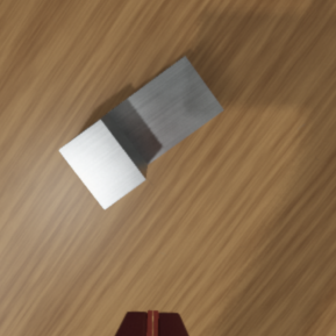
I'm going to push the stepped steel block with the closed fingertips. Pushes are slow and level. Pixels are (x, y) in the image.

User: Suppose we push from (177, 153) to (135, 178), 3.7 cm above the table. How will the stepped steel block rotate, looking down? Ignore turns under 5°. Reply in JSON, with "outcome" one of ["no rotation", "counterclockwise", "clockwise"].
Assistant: {"outcome": "clockwise"}
